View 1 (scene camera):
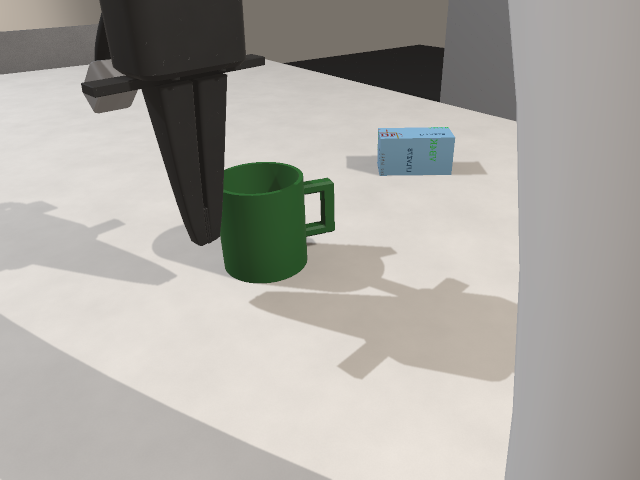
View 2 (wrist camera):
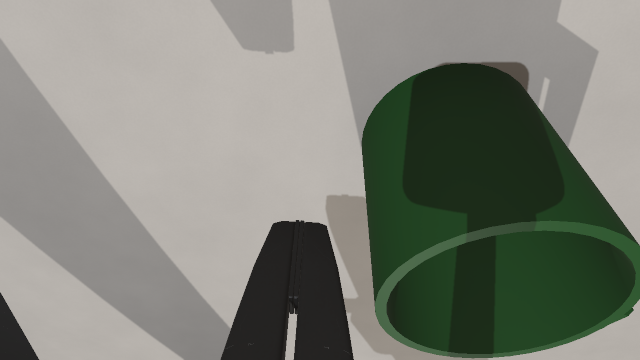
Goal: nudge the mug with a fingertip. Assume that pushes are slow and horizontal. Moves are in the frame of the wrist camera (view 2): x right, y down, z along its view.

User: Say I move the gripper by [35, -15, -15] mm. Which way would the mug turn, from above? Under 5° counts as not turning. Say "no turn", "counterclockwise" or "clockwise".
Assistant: clockwise

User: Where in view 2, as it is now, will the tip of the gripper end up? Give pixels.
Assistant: [403, 189]

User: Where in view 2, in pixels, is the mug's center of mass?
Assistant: [475, 200]

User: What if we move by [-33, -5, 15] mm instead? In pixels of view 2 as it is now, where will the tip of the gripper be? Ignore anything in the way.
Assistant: [222, 213]

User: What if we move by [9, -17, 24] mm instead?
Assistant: [323, 183]

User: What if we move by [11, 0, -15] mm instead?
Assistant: [330, 234]
